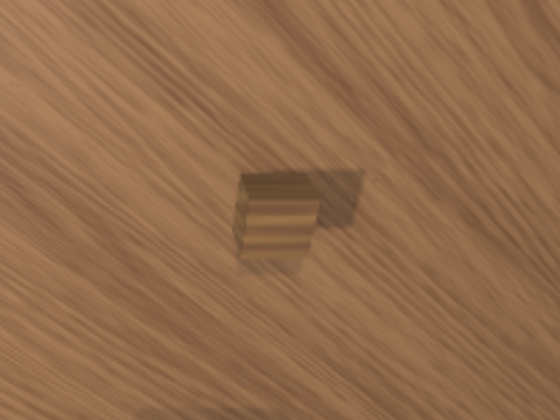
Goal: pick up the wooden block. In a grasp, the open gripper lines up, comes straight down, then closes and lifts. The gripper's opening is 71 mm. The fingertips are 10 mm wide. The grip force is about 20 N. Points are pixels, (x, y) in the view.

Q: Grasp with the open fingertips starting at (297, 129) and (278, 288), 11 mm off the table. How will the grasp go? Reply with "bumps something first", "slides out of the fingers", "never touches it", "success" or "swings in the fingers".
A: success
